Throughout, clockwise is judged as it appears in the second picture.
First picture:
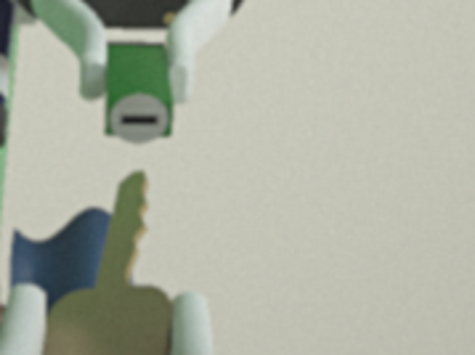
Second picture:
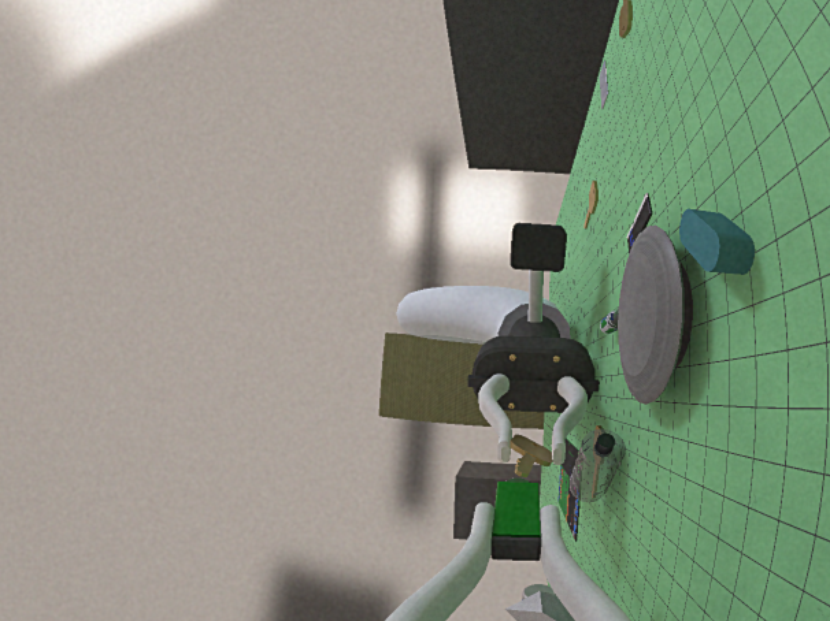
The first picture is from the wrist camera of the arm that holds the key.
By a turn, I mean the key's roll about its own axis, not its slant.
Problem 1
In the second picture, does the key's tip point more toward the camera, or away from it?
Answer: Toward
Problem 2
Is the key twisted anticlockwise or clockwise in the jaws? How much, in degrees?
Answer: 25.7 deg clockwise
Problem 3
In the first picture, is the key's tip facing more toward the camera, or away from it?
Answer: Away
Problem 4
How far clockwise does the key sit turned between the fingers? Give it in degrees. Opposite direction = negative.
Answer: 25.7
